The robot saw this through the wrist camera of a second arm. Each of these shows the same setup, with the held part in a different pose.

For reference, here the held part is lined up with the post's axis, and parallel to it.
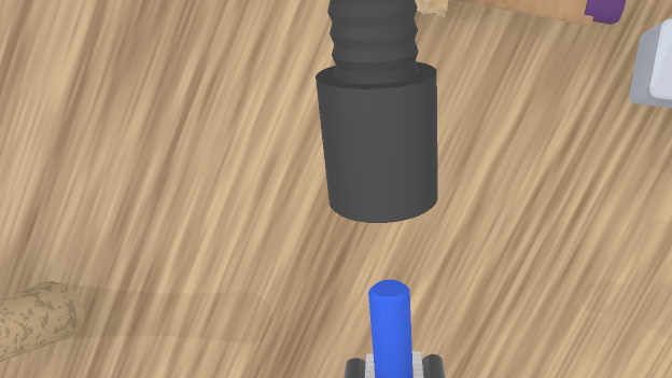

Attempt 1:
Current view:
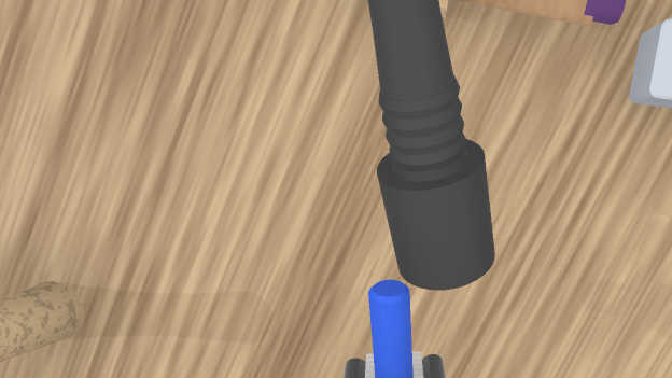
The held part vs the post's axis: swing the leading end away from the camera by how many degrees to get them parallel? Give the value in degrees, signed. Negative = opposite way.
-7

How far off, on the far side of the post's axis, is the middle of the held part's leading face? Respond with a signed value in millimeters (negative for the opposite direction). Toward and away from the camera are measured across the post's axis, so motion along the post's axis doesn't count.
5.4

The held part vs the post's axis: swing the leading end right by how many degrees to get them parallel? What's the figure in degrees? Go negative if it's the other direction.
-8

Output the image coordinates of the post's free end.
[388, 288]

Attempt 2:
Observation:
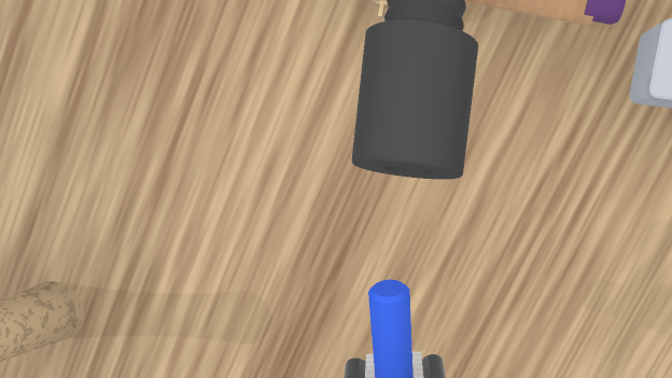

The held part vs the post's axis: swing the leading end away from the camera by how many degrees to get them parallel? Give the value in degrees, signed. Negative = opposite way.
29

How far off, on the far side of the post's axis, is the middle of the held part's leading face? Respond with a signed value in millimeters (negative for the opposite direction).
-0.5

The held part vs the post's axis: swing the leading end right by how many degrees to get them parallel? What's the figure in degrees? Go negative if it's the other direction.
9

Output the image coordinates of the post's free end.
[388, 288]

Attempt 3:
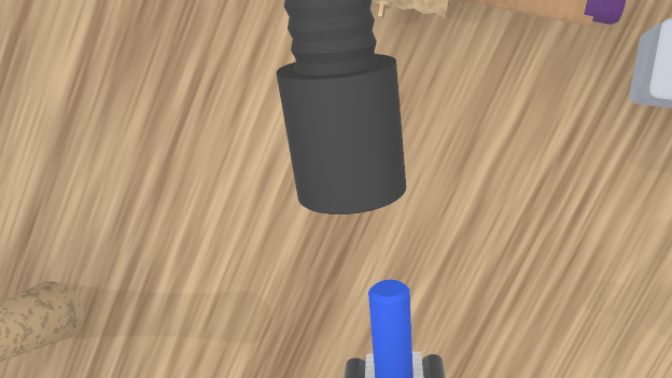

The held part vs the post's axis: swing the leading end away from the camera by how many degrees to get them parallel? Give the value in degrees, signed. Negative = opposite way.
2

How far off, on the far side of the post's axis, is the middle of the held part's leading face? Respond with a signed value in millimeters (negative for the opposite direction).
1.3

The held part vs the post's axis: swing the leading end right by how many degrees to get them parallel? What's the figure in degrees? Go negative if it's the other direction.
-2

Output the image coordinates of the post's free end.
[388, 288]
